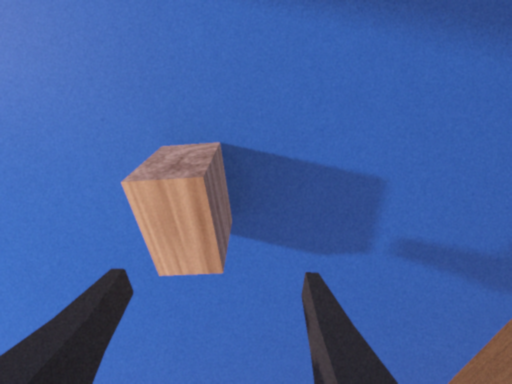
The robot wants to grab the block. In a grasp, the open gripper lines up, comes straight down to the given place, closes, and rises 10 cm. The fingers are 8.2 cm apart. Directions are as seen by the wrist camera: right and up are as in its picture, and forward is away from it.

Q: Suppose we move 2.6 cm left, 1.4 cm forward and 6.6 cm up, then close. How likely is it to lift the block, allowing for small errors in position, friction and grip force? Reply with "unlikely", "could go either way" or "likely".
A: could go either way

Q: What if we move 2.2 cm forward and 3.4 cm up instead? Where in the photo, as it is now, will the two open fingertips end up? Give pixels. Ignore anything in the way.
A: (151, 206) and (295, 209)

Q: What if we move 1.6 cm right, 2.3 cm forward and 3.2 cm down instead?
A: (180, 321) and (323, 324)

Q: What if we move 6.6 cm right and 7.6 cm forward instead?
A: (263, 244) and (366, 246)

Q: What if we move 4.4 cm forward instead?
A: (165, 255) and (289, 257)

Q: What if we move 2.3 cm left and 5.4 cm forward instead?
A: (138, 251) and (254, 253)

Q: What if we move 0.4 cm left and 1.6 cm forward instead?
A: (138, 269) and (290, 272)
